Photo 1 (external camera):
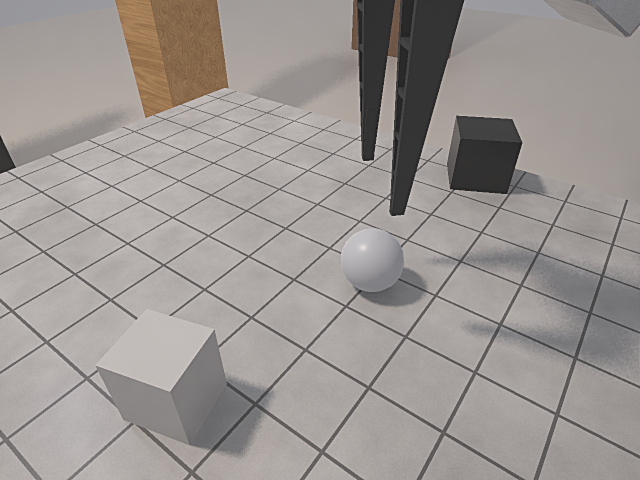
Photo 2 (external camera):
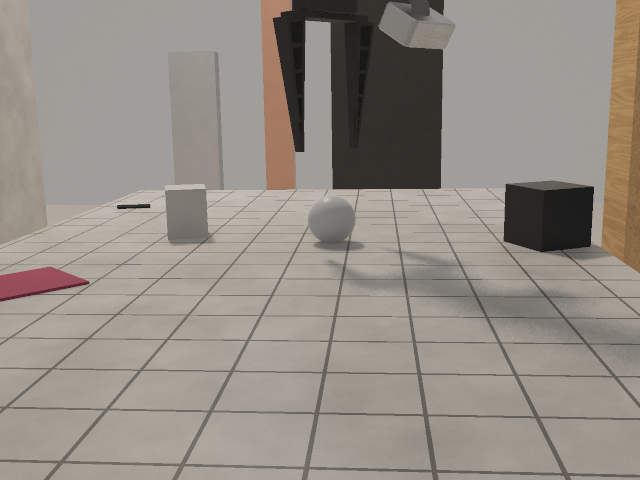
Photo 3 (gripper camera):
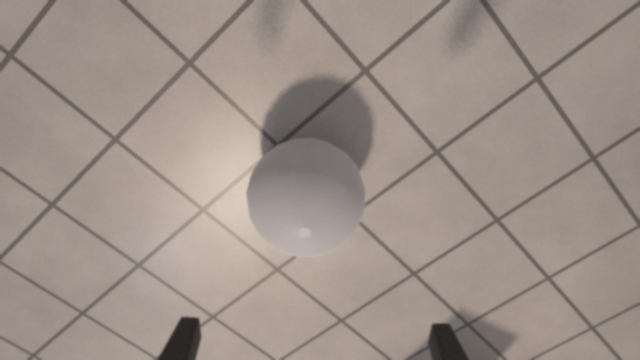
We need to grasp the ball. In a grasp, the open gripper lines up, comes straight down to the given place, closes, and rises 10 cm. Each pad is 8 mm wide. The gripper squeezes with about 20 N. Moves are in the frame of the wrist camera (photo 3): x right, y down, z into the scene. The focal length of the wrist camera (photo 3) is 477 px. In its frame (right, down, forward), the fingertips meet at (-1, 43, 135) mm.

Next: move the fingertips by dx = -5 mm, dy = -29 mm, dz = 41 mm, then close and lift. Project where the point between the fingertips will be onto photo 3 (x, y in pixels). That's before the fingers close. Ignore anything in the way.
(303, 217)

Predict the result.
It slips out of the fingers as they lift.

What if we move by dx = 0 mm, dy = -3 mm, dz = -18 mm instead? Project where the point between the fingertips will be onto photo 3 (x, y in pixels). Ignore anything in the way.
(315, 338)

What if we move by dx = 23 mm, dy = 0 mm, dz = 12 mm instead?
(392, 317)

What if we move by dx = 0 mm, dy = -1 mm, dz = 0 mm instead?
(315, 324)
